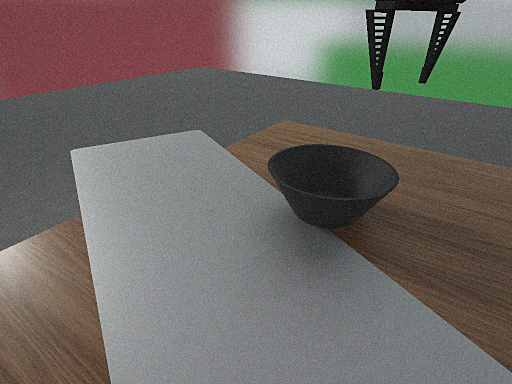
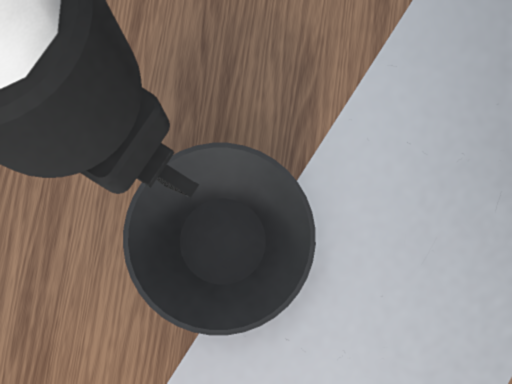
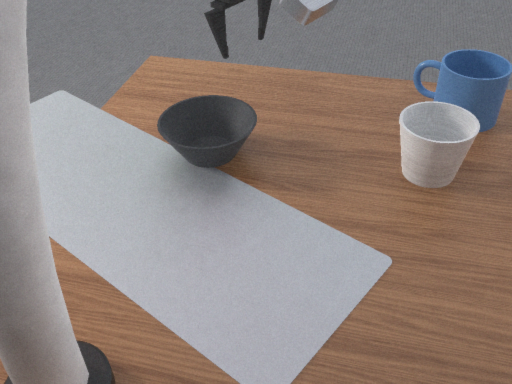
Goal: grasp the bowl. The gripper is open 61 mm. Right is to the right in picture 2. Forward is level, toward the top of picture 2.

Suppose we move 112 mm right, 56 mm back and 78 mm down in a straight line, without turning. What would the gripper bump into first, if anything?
Nothing
